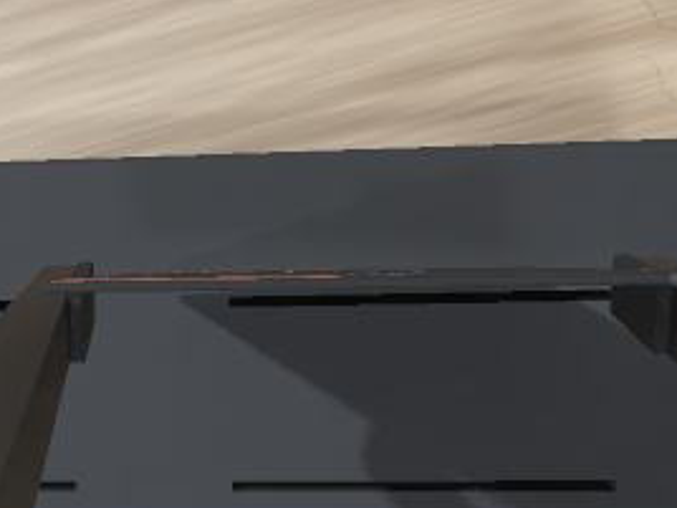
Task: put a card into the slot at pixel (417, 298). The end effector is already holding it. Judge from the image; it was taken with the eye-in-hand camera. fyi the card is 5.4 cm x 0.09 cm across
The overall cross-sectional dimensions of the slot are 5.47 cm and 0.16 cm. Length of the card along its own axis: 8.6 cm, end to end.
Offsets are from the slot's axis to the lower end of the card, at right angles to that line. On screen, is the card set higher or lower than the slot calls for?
higher
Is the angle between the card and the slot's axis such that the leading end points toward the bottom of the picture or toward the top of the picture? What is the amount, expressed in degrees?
1° down
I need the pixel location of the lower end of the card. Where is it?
(330, 273)
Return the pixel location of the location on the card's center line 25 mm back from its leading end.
(341, 274)
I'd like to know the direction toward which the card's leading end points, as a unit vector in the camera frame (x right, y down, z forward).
[0.05, -0.05, 1.00]
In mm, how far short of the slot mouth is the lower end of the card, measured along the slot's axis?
Can't tell exactly when looking along the axis: roughly 0 to 14 mm. A look from the side would settle it.
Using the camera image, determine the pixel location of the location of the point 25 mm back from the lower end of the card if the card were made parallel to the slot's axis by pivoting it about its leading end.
(322, 276)
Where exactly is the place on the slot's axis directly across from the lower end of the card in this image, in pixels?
(418, 300)
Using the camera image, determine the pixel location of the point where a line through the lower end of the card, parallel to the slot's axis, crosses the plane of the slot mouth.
(331, 272)
